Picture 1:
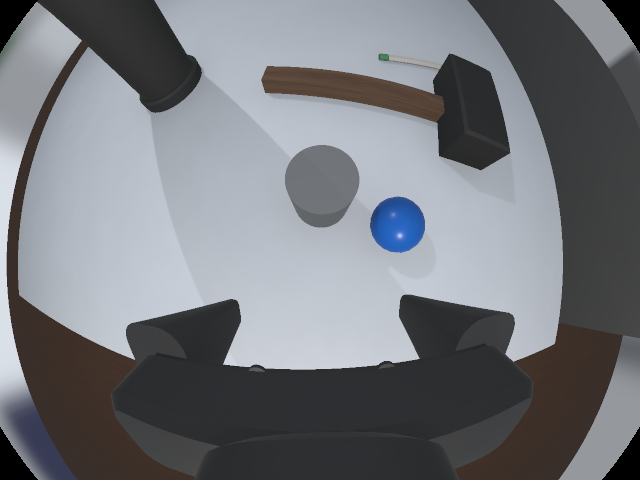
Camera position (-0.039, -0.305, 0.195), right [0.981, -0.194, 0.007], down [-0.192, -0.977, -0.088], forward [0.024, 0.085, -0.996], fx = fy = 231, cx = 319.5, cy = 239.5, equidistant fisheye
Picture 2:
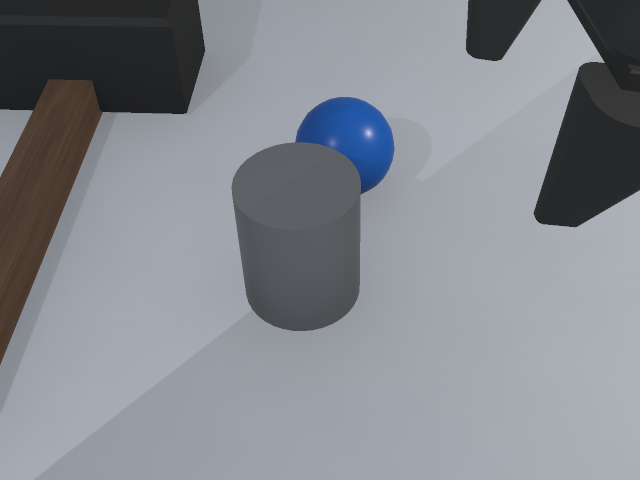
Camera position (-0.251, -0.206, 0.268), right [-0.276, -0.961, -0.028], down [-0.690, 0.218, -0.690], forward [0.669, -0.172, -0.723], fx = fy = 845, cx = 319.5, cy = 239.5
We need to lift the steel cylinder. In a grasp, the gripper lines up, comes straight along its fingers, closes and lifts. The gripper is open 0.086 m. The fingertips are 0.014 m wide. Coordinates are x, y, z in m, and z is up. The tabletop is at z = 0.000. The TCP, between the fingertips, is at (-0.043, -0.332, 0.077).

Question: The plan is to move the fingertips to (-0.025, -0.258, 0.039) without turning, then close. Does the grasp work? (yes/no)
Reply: yes
